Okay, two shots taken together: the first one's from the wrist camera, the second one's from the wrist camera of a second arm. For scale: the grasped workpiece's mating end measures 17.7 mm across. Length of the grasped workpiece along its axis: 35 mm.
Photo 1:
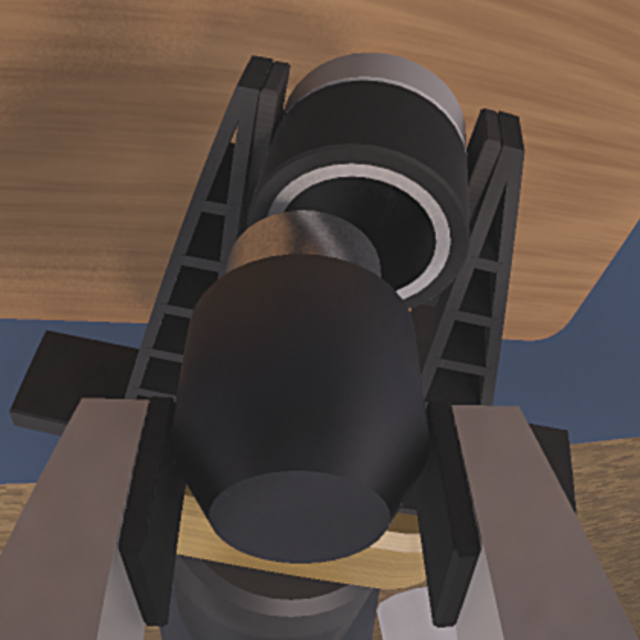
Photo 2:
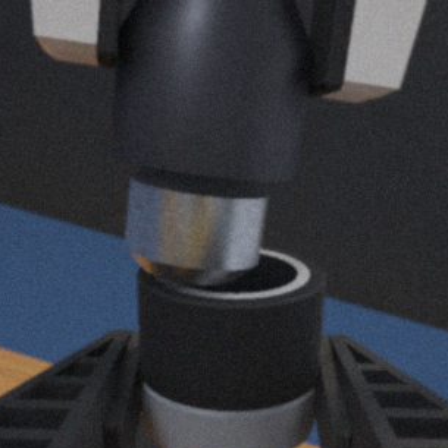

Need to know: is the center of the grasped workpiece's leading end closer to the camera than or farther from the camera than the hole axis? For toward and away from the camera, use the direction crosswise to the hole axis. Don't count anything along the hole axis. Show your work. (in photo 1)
Photo 1: leading end at [303, 260], hole at [357, 240]
Photo 2: leading end at [189, 271], hole at [231, 270]
Let g be the gap along the axis, d the offset away from photo 1's camera, and s the offset to the right in photo 1
s ≈ -5.7 mm
In photo 1 it looks 3.1 mm out along the axis: 0.65 g + 0.76 d + 0.04 s = 3.1
In photo 2 it looks -0.2 mm out along the axis: 0.95 g - 0.32 d + 0.01 s = -0.2
Solving: g = 1.0 mm, d = 3.5 mm
Final answer: Farther
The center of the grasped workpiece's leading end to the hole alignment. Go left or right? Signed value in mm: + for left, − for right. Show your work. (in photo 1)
Leading end at [303, 260], hole at [357, 240]
Gap along the axis ≈ 1.0 mm
Pushed straight in, it lands at [305, 254]
Its miss has a component of 48.6 px left
Scale that way ≈ 8.54 px/mm
Offset = 48.6 / 8.54 = 5.7 mm
Final answer: -5.7
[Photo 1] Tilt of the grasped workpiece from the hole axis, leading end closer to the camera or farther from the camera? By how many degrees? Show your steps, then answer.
Leading end at [303, 260]
30 mm back along its center line: [299, 472]
If it were straight, that would be at [258, 483]
The difference has a component of 14.4 px closer to the camera
At about 5.43 px/mm, that's 14.4 / 5.43 = 2.7 mm
Its rear end leans asin(2.7 / 30) = 5° that way, so its leading end points farther from the camera
Final answer: 5° farther
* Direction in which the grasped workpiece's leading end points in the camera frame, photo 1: [-0.08, -0.73, 0.68]
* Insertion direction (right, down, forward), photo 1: [0.05, -0.77, 0.64]
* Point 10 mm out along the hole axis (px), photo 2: [233, 198]
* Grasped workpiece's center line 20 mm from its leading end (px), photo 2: [208, 113]
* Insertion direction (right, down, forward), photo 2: [-0.02, 0.88, 0.47]
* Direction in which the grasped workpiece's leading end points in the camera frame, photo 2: [-0.13, 0.91, 0.38]
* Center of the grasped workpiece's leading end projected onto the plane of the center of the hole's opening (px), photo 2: [189, 279]
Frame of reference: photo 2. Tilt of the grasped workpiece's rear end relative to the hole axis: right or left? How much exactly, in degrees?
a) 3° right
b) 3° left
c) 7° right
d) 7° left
c
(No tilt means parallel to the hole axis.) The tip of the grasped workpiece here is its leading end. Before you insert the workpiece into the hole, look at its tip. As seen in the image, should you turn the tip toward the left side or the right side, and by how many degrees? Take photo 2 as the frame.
The right side, 7 degrees
